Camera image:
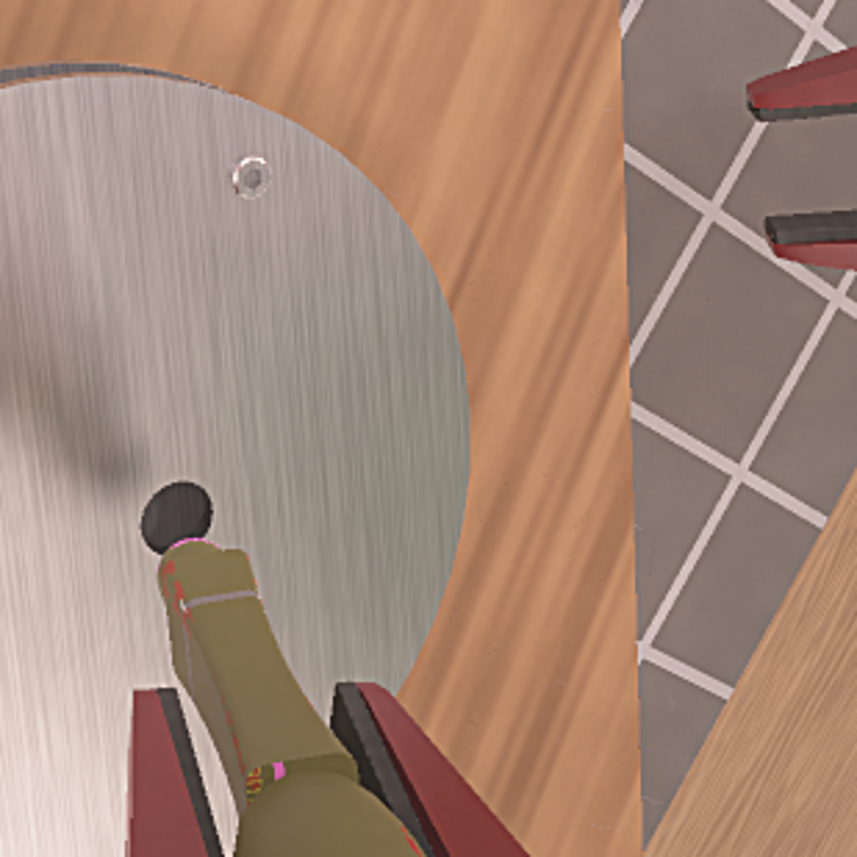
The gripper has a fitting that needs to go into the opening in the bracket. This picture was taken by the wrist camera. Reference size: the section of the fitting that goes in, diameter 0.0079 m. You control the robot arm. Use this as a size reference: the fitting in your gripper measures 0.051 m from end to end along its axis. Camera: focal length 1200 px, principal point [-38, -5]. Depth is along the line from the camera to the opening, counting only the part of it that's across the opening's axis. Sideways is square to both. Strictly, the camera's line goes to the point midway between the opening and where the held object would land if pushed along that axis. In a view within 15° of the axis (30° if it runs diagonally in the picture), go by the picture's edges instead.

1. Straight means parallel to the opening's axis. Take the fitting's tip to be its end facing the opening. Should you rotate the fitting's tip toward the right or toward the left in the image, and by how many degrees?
Toward the left, 9.2°
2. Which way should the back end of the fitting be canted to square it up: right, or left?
It should be canted right.
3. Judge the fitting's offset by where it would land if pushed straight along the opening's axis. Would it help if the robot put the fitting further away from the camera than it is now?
Yes
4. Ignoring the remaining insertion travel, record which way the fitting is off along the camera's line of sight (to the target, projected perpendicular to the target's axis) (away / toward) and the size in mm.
Toward, 2.2 mm
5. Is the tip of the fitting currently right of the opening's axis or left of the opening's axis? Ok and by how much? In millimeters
2.3 mm left
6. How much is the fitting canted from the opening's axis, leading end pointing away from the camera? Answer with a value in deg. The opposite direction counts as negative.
+8.0
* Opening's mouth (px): [177, 518]
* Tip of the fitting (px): [192, 572]
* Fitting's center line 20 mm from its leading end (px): [251, 707]
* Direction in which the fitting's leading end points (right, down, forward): [-0.07, -0.12, 0.99]
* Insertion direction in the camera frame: [-0.28, -0.13, 0.95]
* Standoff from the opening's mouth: 10.1 mm
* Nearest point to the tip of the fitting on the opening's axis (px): [219, 570]
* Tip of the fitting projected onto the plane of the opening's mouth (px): [151, 519]
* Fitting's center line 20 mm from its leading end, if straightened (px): [296, 704]
